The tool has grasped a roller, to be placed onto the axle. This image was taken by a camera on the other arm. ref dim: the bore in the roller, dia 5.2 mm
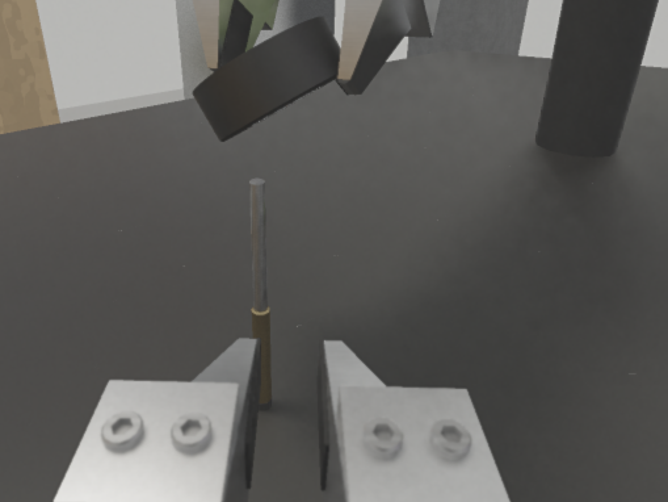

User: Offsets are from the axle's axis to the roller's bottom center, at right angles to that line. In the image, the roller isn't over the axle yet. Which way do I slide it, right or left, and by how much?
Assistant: Left, 9.2 mm

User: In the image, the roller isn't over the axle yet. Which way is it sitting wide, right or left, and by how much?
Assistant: Right, 9.2 mm

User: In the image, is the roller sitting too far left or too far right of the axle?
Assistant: Right

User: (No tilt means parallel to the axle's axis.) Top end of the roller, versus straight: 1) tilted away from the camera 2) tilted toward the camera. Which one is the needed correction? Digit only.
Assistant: 2

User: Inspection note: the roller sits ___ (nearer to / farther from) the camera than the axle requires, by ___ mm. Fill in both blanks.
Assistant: Farther from, 4.6 mm

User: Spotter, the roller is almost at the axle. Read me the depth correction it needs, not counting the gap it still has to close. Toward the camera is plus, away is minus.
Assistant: +4.6 mm

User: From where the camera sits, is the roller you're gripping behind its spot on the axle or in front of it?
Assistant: Behind

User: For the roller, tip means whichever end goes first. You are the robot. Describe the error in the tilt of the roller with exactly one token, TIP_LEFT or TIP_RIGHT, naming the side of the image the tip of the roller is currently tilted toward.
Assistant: TIP_RIGHT

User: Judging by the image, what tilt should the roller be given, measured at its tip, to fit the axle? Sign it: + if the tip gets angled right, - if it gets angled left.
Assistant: -29°
